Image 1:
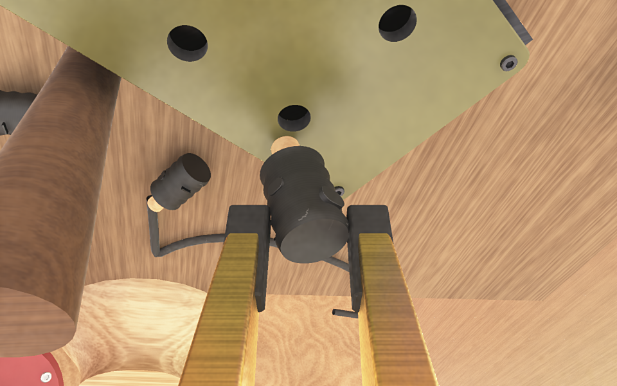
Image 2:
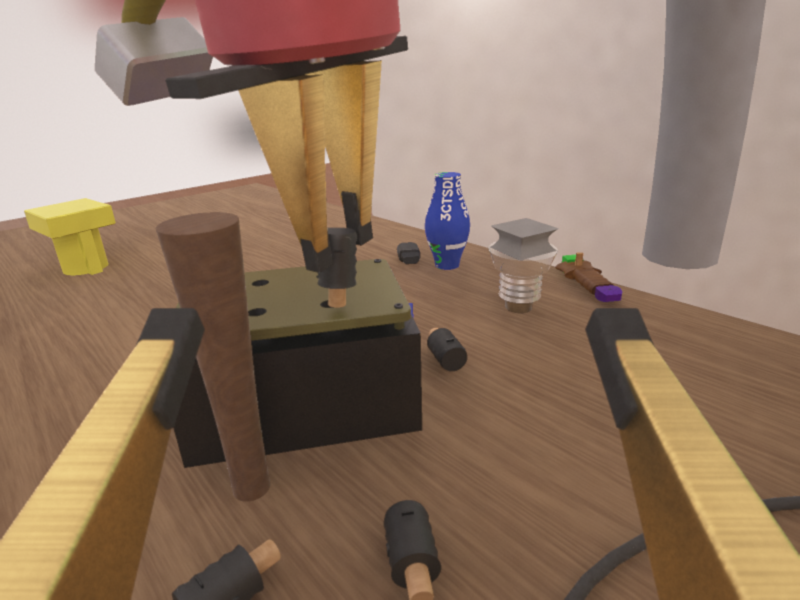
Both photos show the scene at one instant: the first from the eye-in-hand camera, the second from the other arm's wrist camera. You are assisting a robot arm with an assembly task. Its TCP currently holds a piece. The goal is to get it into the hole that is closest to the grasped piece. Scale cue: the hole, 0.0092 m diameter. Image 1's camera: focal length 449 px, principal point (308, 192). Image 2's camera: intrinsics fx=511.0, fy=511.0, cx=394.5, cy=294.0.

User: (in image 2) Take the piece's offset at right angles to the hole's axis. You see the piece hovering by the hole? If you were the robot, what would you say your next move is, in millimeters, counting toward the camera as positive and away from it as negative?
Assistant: -7.5 mm

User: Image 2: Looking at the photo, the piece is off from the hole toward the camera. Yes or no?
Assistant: Yes

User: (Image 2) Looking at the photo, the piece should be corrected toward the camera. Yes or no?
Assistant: No

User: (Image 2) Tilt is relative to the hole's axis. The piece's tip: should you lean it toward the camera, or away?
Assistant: away

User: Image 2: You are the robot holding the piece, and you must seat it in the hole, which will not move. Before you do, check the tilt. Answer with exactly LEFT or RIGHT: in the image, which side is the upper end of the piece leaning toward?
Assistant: RIGHT

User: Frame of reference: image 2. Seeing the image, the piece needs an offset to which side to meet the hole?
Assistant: The left

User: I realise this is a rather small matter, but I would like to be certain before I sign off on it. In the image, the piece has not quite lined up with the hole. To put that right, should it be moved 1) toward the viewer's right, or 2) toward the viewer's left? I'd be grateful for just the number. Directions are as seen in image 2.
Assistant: 2
